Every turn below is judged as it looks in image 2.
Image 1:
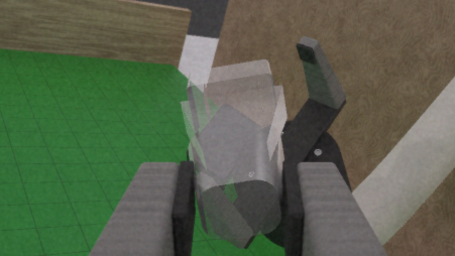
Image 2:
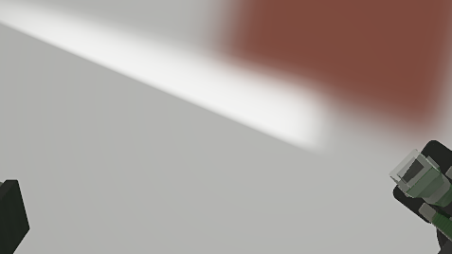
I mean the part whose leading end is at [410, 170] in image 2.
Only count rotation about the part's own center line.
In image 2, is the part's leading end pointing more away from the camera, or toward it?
toward

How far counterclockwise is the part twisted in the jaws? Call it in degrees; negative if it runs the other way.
-9
